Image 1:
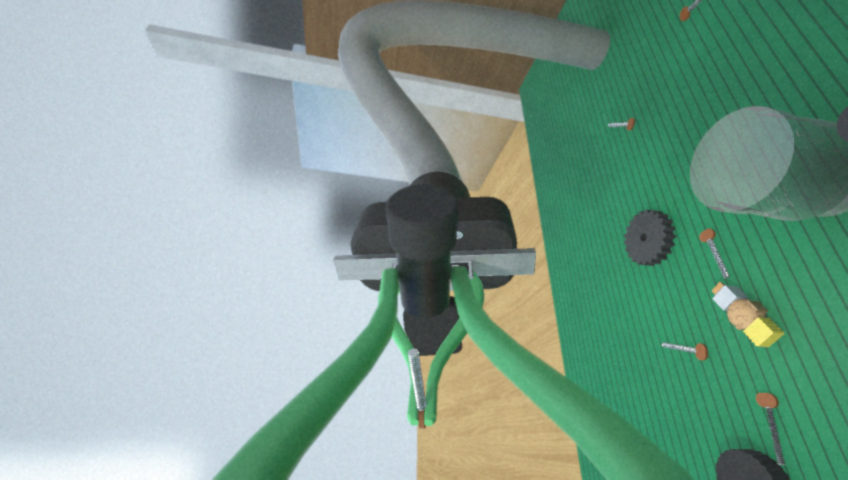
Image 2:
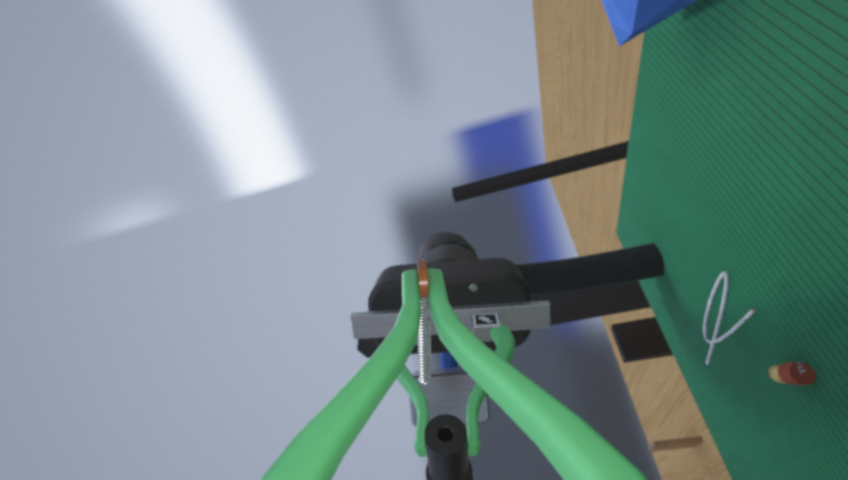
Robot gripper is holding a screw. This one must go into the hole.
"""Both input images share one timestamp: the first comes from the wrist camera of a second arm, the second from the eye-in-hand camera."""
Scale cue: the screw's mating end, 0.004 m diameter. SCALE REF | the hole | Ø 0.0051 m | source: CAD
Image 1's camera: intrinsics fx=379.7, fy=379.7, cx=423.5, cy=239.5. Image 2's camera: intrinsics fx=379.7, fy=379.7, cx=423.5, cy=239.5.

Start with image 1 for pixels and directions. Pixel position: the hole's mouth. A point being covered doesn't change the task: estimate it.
[425, 298]
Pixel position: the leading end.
[413, 352]
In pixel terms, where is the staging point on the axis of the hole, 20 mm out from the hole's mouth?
[426, 337]
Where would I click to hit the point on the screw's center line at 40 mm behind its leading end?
[423, 417]
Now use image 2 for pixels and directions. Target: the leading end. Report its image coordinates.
[425, 380]
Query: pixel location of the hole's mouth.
[445, 433]
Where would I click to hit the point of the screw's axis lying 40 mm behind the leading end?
[422, 269]
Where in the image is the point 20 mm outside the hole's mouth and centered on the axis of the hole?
[442, 397]
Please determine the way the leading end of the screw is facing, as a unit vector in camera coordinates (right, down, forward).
[0.02, 0.91, 0.40]
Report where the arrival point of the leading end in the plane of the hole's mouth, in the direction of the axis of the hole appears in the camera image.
[431, 433]
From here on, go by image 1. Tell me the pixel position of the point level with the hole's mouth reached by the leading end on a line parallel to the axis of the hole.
[409, 299]
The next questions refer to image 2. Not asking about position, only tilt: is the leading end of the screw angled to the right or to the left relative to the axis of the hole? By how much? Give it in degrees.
Left, 4.1°
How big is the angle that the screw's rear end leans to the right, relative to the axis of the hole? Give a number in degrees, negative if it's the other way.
4.1
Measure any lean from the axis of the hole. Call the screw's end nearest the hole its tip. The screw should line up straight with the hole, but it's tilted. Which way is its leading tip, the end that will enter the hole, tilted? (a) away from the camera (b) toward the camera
b
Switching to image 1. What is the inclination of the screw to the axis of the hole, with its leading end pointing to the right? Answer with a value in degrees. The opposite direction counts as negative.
-3.3
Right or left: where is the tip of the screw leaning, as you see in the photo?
left
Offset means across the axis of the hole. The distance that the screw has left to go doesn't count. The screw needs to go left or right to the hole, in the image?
Right
